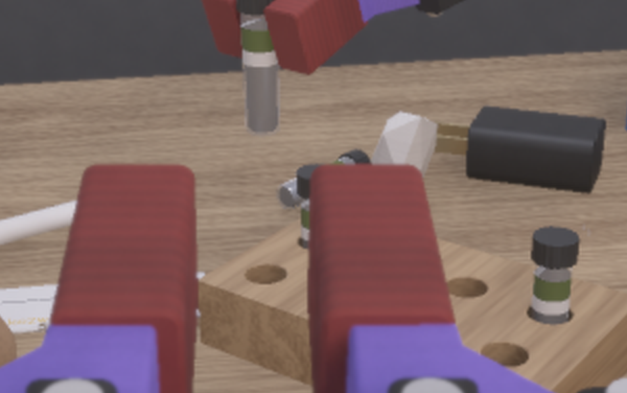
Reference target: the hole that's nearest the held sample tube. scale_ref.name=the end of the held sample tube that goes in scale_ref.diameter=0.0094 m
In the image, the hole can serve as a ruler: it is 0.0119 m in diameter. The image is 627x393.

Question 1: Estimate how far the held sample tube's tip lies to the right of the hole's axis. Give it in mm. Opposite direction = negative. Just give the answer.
0.5
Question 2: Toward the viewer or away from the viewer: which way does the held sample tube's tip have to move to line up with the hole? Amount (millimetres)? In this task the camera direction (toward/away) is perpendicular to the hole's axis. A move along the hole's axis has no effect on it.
away, 0.1 mm
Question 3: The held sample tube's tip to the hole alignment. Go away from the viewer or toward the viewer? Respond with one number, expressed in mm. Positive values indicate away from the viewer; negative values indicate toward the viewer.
0.1
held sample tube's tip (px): (262,130)
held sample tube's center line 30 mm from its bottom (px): (259,20)
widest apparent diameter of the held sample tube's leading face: 32 px
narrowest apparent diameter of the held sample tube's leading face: 12 px
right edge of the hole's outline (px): (286,272)
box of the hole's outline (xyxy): [244, 263, 286, 283]
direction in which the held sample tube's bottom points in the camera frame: [0.02, 0.89, 0.46]
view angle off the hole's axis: 62°
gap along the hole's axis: 43.0 mm
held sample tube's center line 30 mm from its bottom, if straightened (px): (259,20)
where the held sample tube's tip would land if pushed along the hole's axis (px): (267,273)
